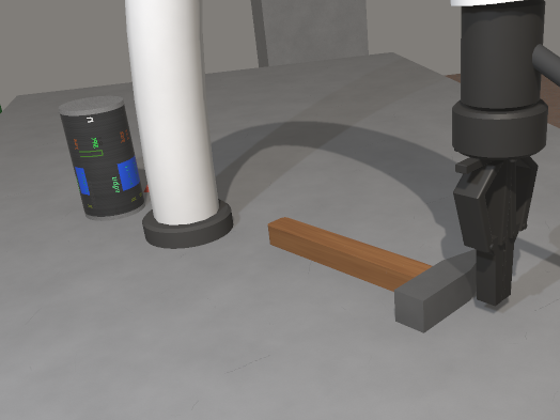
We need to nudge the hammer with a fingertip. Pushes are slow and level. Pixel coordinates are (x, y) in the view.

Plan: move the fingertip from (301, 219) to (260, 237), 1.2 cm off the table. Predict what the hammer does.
It slides, and turns counterclockwise by about 15° (seen from above).

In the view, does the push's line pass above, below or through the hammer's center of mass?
Above it

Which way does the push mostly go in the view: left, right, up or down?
left
